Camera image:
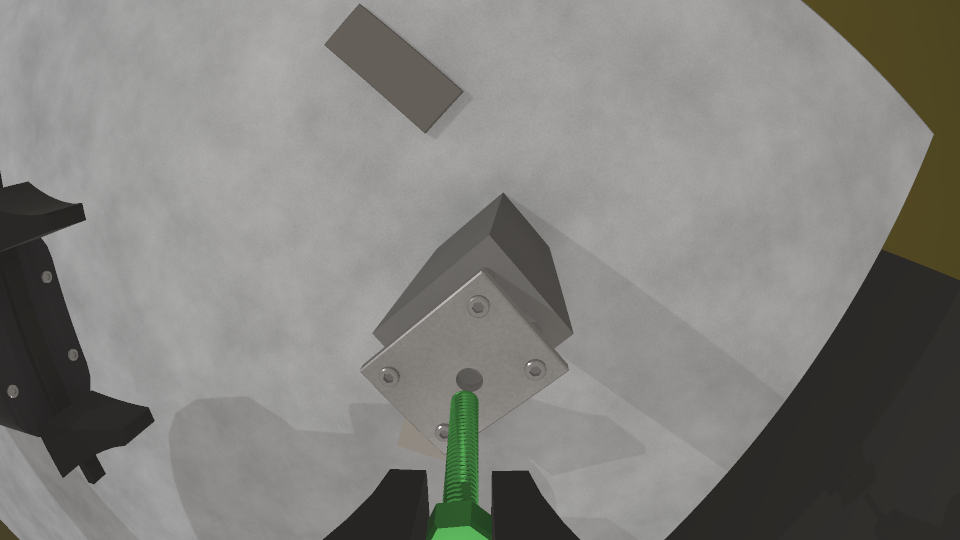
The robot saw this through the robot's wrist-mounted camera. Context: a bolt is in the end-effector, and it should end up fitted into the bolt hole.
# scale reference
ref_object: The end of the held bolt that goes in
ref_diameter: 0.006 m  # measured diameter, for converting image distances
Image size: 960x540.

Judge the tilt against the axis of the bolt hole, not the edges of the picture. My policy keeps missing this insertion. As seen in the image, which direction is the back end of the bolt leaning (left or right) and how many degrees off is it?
Right, 5 degrees

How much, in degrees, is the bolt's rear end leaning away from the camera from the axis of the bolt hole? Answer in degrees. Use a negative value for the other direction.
4

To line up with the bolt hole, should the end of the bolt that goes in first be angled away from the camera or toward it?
away

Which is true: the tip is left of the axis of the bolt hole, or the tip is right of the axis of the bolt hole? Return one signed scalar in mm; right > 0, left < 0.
0.0
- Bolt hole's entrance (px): x=469, y=380
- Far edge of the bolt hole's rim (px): x=467, y=391
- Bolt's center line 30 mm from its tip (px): x=460, y=506
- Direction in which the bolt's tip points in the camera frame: [0.00, -0.34, 0.94]
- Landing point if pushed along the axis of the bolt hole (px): x=469, y=379
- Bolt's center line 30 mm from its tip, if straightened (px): x=444, y=493
